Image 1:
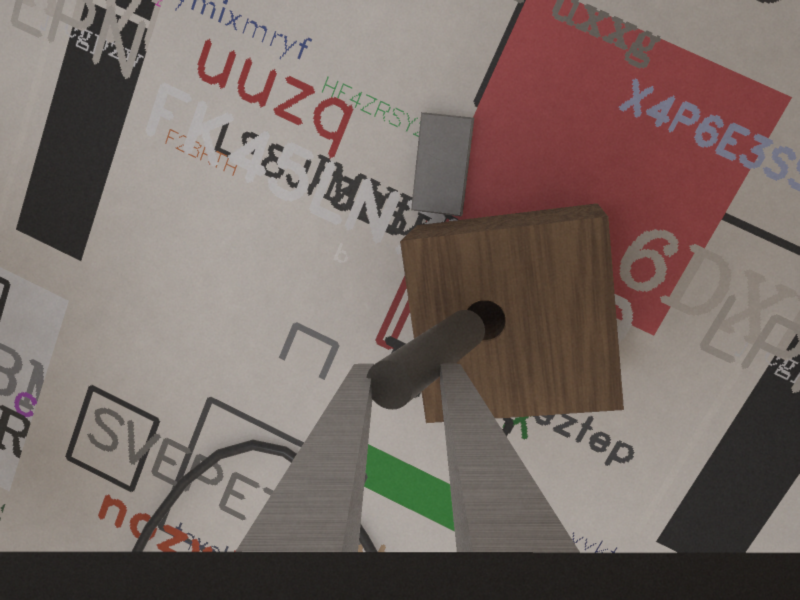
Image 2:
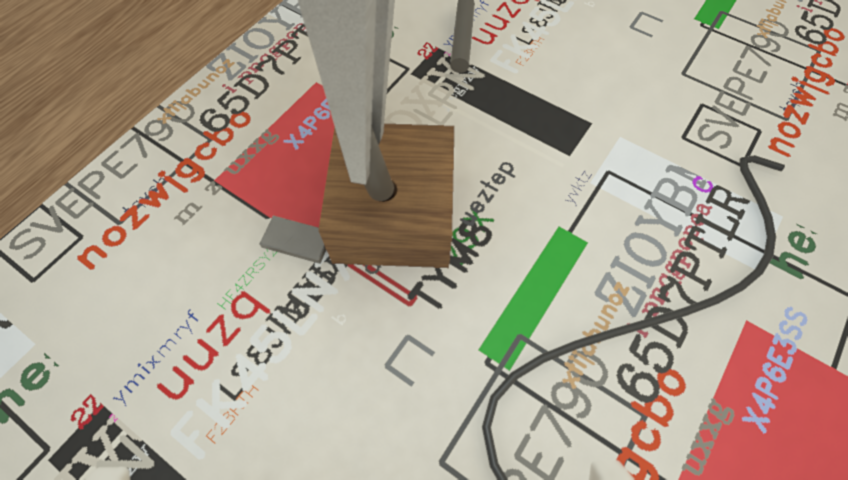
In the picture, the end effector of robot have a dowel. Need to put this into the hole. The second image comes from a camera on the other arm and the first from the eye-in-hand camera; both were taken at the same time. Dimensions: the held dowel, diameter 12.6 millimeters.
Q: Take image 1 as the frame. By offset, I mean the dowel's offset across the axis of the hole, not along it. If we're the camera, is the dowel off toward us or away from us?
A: away from us
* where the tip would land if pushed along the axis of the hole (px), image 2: x=382, y=199
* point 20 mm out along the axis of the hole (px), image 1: x=480, y=337
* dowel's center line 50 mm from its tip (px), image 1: x=404, y=374
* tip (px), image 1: x=465, y=329
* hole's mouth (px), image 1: x=484, y=320
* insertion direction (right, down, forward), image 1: [0.17, -0.23, 0.96]
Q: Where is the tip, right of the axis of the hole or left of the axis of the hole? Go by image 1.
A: left
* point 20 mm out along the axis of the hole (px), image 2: x=380, y=165
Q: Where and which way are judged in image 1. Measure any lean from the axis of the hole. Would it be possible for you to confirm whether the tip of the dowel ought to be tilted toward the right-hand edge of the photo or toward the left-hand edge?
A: It ought to be tilted toward the left-hand edge.
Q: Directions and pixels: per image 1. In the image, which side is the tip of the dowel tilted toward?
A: Right
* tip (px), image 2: x=380, y=188
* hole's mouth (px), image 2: x=383, y=189
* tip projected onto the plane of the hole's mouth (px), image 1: x=468, y=321
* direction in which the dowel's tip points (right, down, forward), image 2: [0.07, 0.21, 0.97]
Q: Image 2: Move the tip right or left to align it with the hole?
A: right
